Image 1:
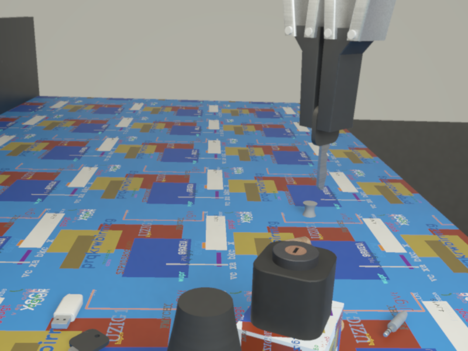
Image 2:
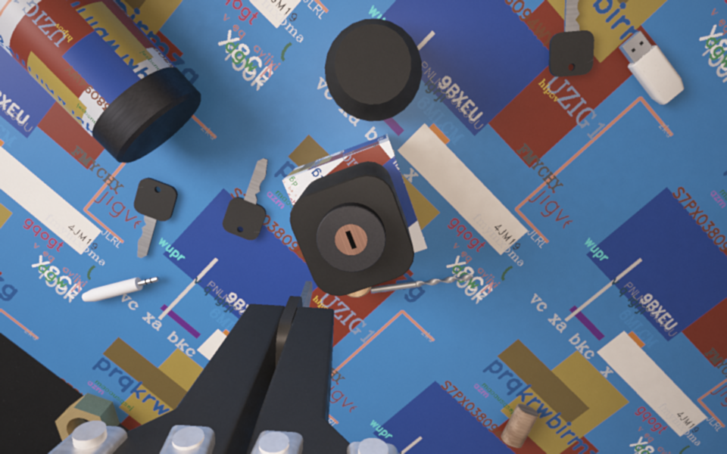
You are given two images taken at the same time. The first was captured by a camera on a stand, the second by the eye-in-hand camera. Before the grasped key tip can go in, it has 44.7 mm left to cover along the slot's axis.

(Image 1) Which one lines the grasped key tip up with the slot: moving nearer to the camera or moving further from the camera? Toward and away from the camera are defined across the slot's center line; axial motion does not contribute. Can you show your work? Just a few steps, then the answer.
Image 1: leading end at (320, 189), slot at (295, 250)
Image 2: leading end at (309, 288), slot at (351, 239)
Let g be the gap along the axis, d the offset away from image 1's camera, and s the offset to the right in image 1
s ≈ 12.6 mm
In image 1 it looks 38.8 mm out along the axis: 0.9 g + 0.43 d - 0.01 s = 38.8
In image 2 it looks -11.6 mm across the axis (right is positive): 0.68 d - 0.73 s = -11.6
Solving: g = 44.9 mm, d = -3.5 mm
Answer: further
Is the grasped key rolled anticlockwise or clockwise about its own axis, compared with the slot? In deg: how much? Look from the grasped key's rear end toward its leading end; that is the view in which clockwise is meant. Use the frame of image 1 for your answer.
24° clockwise
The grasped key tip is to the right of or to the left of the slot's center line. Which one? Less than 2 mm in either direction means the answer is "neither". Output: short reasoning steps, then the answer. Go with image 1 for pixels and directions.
Leading end at (320, 189), slot at (295, 250)
Gap along the axis ≈ 44.7 mm
Pushed straight in, it lands at (315, 254)
Its miss has a component of 19.6 px to the right
Scale that way ≈ 1.55 px/mm
Offset = 19.6 / 1.55 = 12.6 mm
Answer: right
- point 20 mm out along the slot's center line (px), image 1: (298, 222)
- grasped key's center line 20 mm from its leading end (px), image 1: (323, 158)
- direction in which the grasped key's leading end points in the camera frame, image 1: [-0.03, 0.95, 0.30]
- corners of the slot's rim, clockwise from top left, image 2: (345, 231), (350, 230), (357, 247), (351, 249)
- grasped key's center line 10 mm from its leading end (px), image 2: (305, 300)
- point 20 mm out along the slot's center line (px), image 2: (348, 254)
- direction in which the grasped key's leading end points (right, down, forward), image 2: [0.02, -0.27, 0.96]
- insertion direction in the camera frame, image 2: [0.02, -0.27, 0.96]
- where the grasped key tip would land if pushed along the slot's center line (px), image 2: (323, 248)
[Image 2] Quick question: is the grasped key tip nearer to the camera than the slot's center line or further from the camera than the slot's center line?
further
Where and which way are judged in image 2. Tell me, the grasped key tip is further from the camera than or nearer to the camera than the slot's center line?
further
